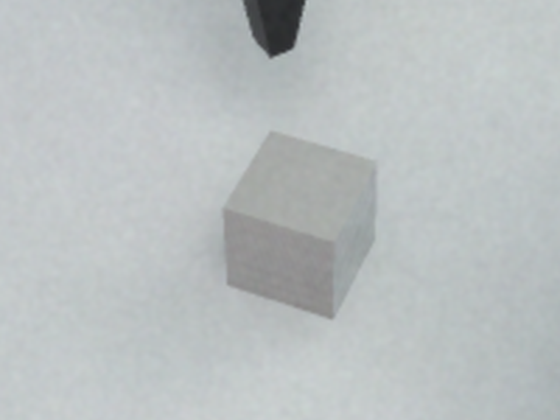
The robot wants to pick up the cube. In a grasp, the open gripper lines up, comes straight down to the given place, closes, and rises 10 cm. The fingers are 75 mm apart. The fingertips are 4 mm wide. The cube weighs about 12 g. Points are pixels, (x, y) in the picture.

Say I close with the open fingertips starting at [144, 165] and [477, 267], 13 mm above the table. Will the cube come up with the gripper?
Yes
